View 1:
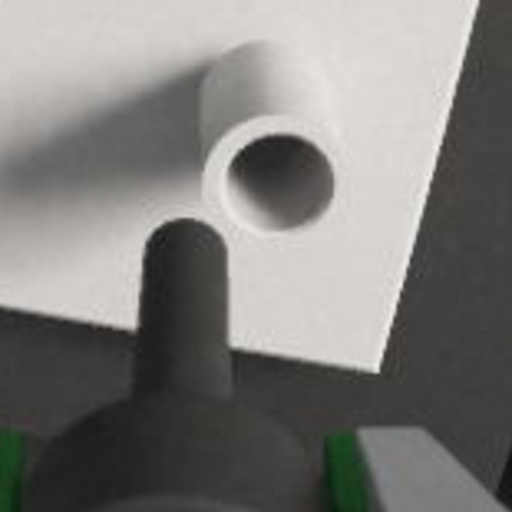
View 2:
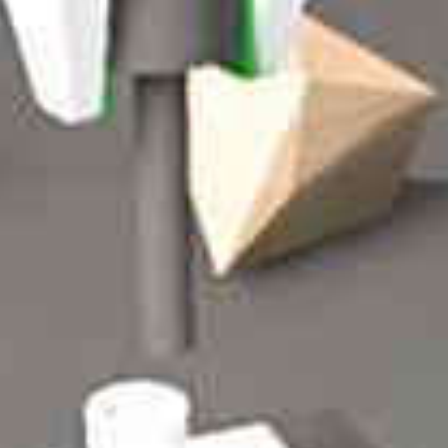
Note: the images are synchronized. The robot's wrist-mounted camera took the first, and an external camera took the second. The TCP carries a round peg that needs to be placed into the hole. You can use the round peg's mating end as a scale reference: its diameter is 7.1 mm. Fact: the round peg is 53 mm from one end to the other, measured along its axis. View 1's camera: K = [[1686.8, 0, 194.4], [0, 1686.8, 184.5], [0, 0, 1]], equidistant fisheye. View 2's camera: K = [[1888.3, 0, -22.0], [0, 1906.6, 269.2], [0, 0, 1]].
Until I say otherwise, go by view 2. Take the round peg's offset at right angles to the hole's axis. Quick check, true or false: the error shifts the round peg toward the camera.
False
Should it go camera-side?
Yes.
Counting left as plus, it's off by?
-4.7 mm
